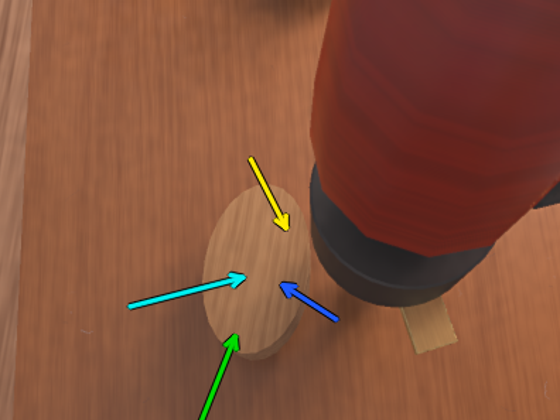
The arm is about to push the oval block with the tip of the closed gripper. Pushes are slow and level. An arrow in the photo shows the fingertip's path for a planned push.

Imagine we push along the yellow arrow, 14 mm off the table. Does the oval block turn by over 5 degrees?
Yes
